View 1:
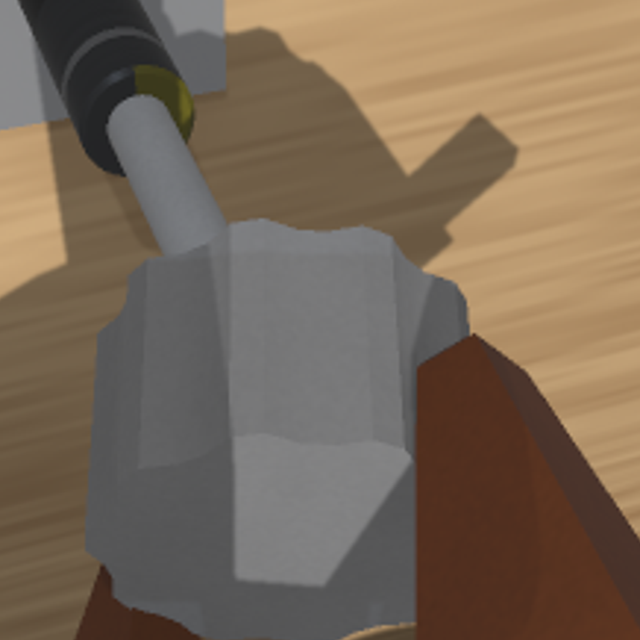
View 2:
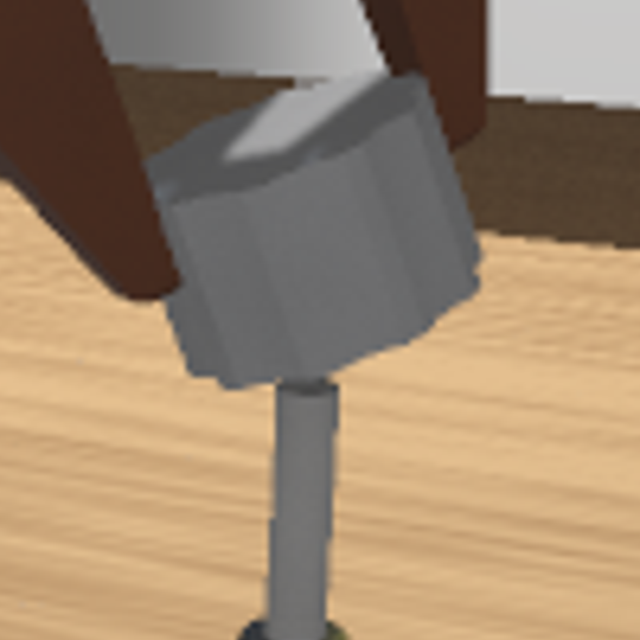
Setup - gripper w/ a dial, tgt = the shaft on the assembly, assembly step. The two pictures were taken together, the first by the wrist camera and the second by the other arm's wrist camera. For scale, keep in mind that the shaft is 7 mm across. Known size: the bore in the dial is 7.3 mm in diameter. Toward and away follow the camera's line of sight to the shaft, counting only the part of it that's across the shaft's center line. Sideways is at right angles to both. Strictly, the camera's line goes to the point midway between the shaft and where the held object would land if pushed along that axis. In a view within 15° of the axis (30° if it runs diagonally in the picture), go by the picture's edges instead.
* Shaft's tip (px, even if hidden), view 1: (223, 296)
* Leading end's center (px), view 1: (285, 355)
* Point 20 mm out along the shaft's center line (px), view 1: (293, 438)
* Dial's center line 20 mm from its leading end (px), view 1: (288, 542)
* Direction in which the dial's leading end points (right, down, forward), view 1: [0.00, -0.89, 0.45]
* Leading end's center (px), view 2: (335, 314)
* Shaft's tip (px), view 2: (308, 385)
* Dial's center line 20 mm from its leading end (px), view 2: (276, 144)
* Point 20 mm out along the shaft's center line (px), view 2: (314, 208)
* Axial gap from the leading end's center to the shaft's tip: 0.0088 m
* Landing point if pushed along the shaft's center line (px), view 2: (332, 392)
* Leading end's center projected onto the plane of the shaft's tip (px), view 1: (255, 296)

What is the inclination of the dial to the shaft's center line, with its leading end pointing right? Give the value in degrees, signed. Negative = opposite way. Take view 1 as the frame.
+20.6

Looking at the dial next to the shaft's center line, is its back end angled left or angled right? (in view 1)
Left

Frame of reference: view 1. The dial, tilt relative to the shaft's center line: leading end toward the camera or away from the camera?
Toward

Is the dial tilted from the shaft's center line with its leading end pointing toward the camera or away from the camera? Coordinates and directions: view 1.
Toward

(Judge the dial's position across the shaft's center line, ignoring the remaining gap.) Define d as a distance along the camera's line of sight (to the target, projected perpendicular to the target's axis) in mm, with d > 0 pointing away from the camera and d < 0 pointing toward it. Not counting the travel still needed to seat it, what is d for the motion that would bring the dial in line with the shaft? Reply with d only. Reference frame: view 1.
-1.9

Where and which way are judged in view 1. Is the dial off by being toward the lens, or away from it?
Away from the lens, 1.9 mm.

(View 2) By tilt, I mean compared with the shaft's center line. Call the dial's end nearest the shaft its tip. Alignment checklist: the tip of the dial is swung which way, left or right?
right

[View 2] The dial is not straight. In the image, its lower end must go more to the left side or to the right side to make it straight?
left

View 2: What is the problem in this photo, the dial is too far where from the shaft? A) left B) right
B

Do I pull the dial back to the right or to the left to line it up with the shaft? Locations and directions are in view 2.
left
